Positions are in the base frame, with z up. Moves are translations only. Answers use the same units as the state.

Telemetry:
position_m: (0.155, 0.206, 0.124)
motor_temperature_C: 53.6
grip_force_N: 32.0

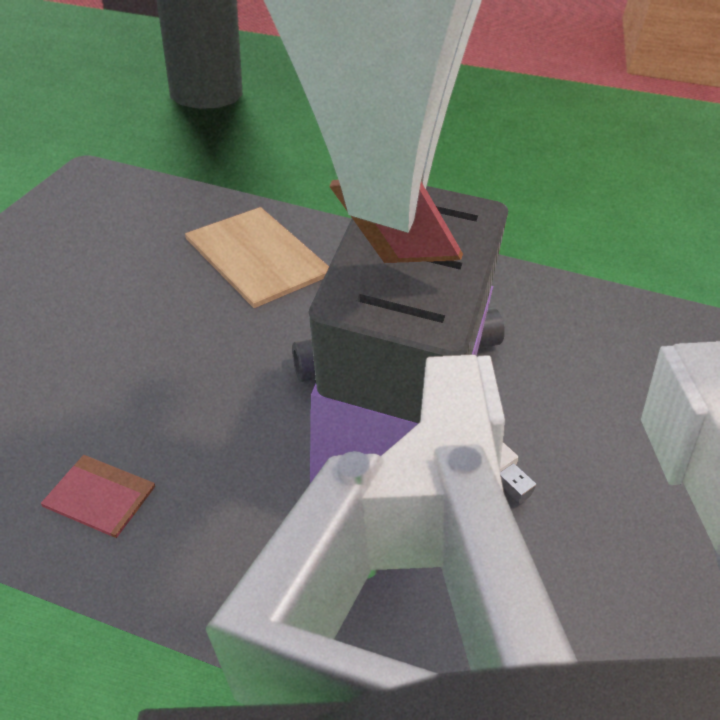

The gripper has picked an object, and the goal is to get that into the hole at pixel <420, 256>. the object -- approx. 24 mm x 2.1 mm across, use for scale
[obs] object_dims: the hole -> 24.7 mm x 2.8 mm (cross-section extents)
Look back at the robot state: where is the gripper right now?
(0.155, 0.206, 0.124)
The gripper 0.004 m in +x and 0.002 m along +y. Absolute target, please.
(0.159, 0.208, 0.124)
